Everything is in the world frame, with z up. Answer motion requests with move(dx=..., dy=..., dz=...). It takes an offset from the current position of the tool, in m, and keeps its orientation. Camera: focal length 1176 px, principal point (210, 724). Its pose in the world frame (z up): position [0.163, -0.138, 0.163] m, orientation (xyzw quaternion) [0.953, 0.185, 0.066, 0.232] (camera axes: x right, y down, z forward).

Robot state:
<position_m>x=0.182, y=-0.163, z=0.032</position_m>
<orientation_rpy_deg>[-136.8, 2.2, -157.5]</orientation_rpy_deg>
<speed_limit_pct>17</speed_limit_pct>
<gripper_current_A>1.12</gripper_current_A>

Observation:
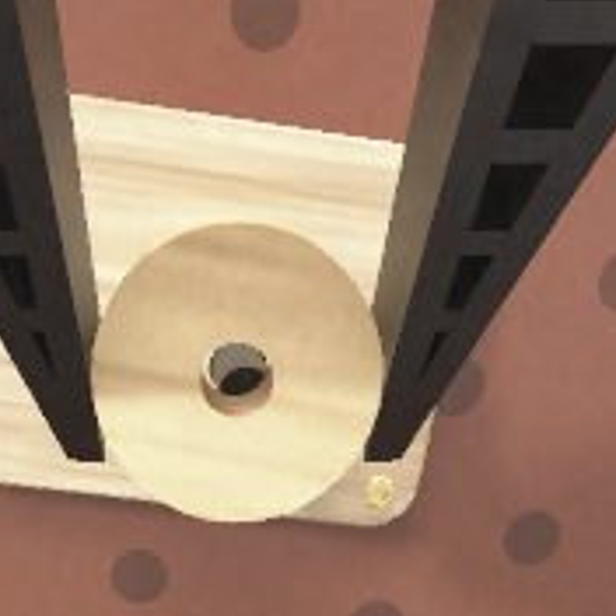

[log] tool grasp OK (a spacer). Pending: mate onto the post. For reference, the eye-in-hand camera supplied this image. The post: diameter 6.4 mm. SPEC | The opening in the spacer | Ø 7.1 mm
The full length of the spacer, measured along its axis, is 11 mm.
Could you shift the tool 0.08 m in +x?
move(dx=0.080, dy=0.000, dz=0.000)
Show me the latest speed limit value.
17%
